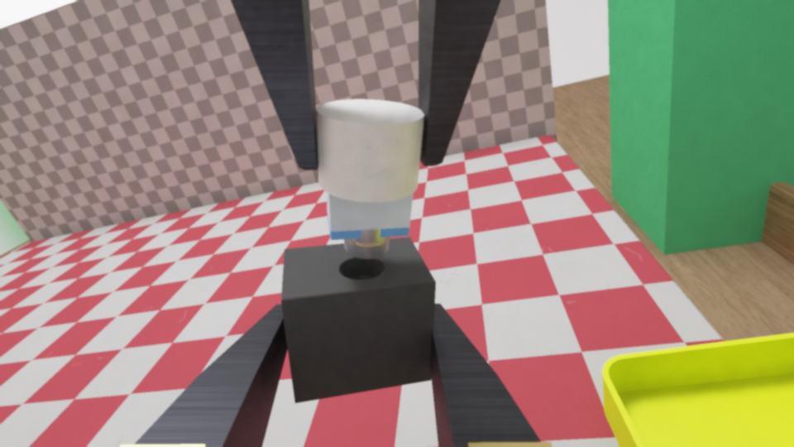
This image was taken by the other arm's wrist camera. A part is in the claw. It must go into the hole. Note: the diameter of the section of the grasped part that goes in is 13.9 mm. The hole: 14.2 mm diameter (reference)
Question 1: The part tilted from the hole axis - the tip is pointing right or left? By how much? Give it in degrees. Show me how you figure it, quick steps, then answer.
Tip at (366, 247)
30 mm back along its center line: (369, 155)
If it were straight, that would be at (363, 152)
The difference has a component of 5.5 px right
At about 3.58 px/mm, that's 5.5 / 3.58 = 1.5 mm
Its rear end leans asin(1.5 / 30) = 3° that way, so its tip points left
Final answer: left, 3 degrees
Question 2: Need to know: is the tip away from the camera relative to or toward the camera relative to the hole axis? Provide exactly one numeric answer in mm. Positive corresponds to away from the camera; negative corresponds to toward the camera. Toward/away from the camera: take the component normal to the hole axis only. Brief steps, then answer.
Tip at (366, 247), hole at (361, 267)
Gap along the axis ≈ 6.3 mm
Pushed straight in, it lands at (367, 264)
Its miss has a component of 2.2 px away from the camera
Scale that way ≈ 1.6 px/mm
Offset = 2.2 / 1.6 = 1.4 mm
Final answer: +1.4
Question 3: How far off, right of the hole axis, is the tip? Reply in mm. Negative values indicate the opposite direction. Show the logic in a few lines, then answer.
Tip at (366, 247), hole at (361, 267)
Gap along the axis ≈ 6.3 mm
Pushed straight in, it lands at (367, 264)
Its miss has a component of 5.2 px right
Scale that way ≈ 3.16 px/mm
Offset = 5.2 / 3.16 = 1.6 mm
Final answer: +1.6
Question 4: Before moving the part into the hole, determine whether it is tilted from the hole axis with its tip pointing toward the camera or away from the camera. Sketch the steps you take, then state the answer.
If it were straight, the part would be seen about 62° from end-on
It's seen about 58° from end-on
Its rear end leans 62 - 58 = 4° toward the camera, so its tip points away from the camera
Final answer: away
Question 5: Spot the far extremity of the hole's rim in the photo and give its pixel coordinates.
(361, 256)
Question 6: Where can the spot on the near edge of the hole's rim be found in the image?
(362, 279)
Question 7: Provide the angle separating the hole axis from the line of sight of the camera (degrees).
60 degrees
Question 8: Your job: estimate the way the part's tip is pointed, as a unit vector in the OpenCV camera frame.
[-0.06, 0.88, 0.47]
